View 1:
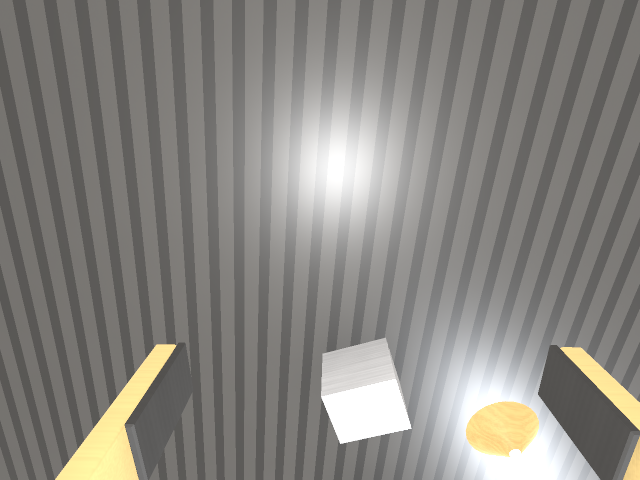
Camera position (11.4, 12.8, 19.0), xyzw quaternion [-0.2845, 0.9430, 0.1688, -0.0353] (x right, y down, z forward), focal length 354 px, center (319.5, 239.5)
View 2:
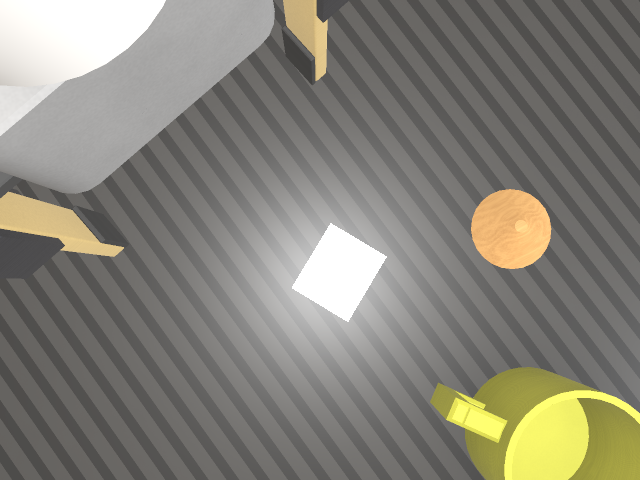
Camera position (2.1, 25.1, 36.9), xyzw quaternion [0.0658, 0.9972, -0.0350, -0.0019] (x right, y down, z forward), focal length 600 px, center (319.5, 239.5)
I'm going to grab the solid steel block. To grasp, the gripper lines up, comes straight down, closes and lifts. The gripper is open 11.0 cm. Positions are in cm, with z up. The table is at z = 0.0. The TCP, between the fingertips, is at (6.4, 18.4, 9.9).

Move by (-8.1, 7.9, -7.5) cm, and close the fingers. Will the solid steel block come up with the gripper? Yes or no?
No

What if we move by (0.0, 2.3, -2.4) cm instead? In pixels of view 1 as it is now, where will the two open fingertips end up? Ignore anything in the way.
(186, 366) and (464, 368)
